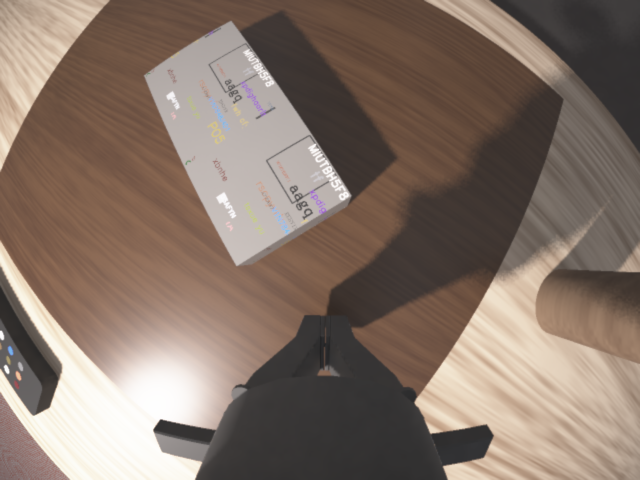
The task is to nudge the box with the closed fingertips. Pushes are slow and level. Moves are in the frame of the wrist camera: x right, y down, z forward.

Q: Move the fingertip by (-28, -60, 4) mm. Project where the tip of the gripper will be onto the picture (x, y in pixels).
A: (264, 201)

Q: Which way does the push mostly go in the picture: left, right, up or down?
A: up

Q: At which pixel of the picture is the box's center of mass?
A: (236, 132)

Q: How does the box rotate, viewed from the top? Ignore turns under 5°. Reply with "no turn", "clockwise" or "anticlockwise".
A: no turn
